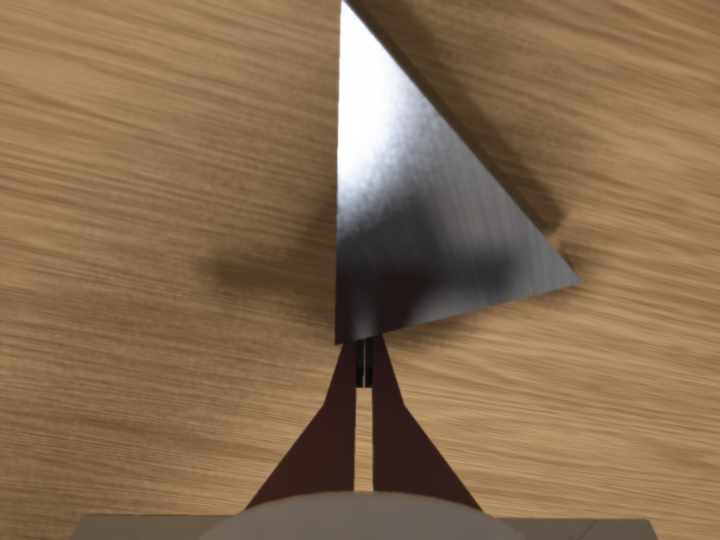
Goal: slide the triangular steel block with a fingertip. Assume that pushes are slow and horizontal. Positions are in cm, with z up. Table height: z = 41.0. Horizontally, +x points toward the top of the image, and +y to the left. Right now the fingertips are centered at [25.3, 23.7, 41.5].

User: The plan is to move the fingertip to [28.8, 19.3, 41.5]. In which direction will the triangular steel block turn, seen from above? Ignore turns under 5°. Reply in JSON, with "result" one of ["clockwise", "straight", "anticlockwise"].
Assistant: {"result": "anticlockwise"}
